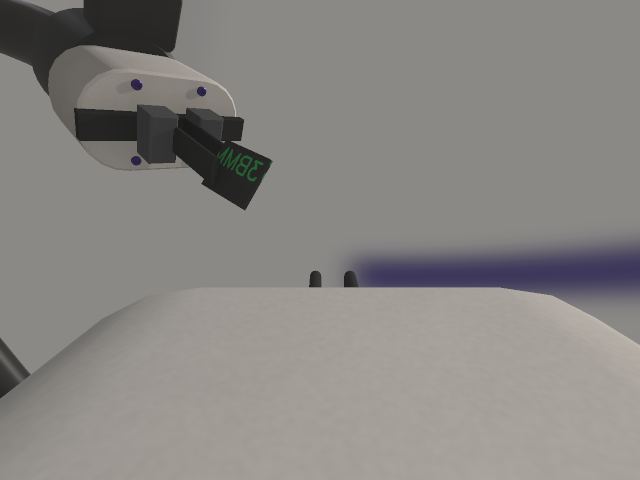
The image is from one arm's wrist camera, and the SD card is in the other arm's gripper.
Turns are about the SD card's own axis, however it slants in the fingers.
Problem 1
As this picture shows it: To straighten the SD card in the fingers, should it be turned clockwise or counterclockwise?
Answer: counterclockwise
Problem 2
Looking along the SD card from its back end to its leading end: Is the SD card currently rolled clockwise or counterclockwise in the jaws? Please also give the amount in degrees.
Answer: counterclockwise, 30°
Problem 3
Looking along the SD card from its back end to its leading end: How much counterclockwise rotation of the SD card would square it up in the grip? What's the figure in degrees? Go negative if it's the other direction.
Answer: -30
